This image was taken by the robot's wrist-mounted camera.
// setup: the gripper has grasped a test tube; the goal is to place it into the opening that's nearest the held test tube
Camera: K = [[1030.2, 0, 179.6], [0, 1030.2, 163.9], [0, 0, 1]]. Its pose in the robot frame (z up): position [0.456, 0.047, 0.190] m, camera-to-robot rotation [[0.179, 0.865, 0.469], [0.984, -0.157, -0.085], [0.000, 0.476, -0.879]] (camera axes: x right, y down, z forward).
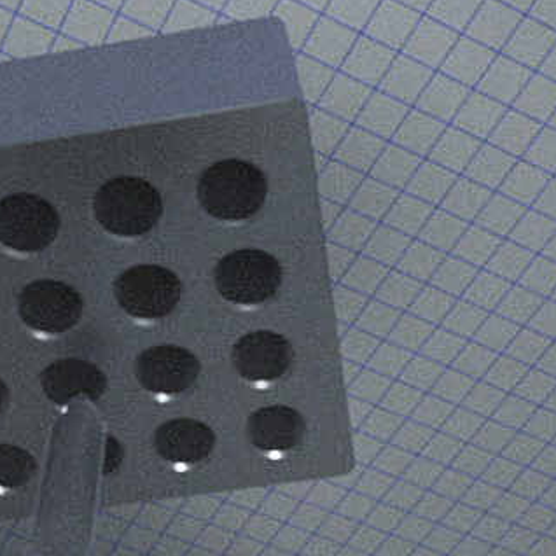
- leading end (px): (82, 398)
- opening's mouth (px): (72, 386)
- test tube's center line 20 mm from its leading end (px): (72, 466)
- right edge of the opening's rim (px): (103, 390)
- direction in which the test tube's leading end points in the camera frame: [0.00, -0.37, 0.93]
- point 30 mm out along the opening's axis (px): (55, 508)
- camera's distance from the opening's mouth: 20.1 cm
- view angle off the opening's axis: 41.0 degrees
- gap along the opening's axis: 0.003 m
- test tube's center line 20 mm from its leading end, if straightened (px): (72, 477)
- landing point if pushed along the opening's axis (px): (83, 387)
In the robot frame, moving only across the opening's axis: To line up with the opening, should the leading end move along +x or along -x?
-x
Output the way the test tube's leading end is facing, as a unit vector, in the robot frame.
[0.12, -0.02, -0.99]
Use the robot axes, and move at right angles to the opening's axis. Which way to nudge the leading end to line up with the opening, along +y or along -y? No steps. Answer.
-y
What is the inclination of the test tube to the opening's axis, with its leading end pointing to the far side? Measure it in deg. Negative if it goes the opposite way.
6.9
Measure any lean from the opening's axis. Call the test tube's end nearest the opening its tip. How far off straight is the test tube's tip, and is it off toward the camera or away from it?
6.9°, away from the camera
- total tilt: 7.0 degrees
